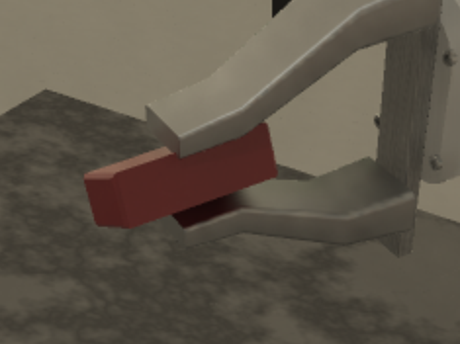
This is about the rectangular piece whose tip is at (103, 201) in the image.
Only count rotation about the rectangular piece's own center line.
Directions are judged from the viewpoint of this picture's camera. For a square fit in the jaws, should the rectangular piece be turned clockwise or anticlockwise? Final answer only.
clockwise
